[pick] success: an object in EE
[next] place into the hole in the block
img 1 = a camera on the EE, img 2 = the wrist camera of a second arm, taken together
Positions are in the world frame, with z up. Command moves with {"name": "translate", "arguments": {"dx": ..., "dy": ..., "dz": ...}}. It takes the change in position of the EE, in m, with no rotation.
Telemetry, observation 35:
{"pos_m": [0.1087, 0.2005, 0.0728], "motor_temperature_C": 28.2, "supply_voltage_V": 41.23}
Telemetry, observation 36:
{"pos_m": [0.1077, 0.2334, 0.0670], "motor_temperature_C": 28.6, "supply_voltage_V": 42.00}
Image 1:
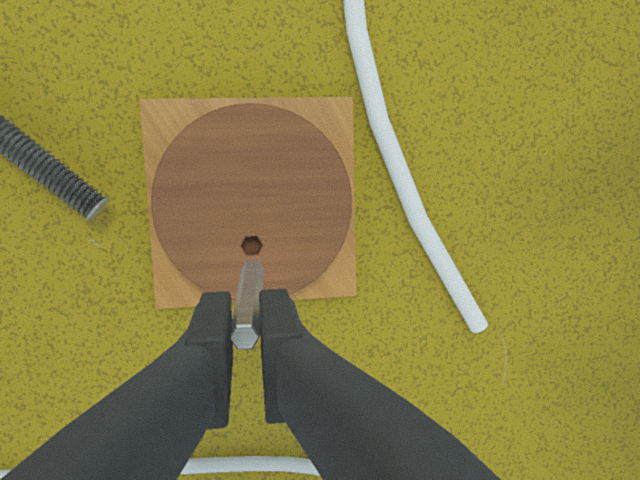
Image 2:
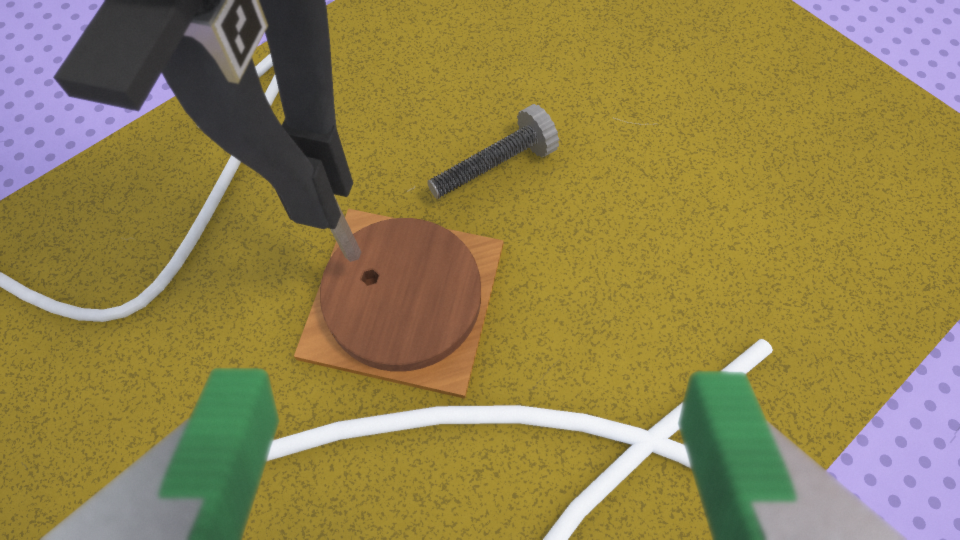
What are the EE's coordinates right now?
[0.1077, 0.2334, 0.0670]
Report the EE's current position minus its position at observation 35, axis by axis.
[-0.0010, 0.0329, -0.0058]
